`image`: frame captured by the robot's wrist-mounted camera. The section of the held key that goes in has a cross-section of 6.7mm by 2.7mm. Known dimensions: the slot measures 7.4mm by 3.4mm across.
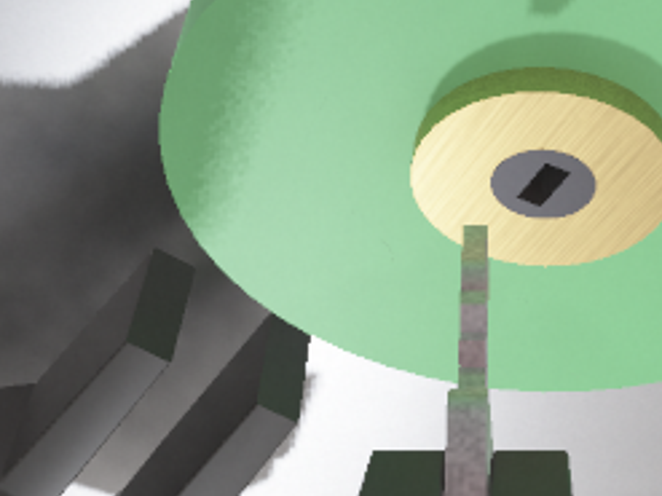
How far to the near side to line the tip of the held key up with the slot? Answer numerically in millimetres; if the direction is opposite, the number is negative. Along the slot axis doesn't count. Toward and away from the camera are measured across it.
-3.8

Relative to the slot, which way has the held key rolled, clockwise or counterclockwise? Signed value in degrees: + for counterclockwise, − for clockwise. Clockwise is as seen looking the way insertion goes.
30

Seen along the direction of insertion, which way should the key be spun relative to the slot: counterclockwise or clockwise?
It should be spun clockwise.

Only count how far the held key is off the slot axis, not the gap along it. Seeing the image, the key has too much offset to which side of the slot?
The left

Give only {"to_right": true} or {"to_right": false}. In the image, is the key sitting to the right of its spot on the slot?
{"to_right": false}

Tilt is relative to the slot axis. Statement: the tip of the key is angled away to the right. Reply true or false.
false

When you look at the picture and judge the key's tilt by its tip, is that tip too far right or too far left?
The tip is too far left.
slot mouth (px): (543, 185)
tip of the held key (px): (475, 231)
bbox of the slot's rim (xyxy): [516, 162, 571, 206]
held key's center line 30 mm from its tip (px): (471, 474)
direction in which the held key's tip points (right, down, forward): [-0.03, -0.75, 0.66]
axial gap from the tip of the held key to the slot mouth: 10.7 mm
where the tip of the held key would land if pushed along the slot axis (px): (481, 159)
